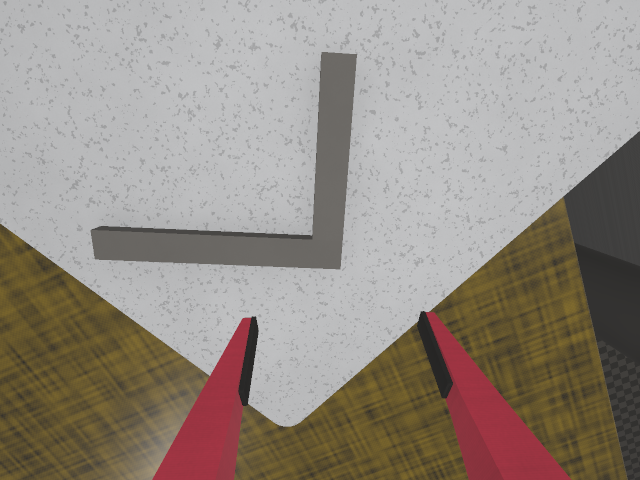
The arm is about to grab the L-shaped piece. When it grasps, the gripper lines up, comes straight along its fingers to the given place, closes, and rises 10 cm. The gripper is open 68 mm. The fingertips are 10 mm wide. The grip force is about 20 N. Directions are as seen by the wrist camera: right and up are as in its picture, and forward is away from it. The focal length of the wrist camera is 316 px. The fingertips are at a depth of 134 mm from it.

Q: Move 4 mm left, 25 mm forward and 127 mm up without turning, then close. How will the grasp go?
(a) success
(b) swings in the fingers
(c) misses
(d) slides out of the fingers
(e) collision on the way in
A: c

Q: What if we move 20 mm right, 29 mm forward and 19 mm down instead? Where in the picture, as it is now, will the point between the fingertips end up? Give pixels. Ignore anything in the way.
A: (374, 343)

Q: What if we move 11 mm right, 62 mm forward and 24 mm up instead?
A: (350, 256)

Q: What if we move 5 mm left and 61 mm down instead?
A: (326, 464)

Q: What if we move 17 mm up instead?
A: (338, 281)
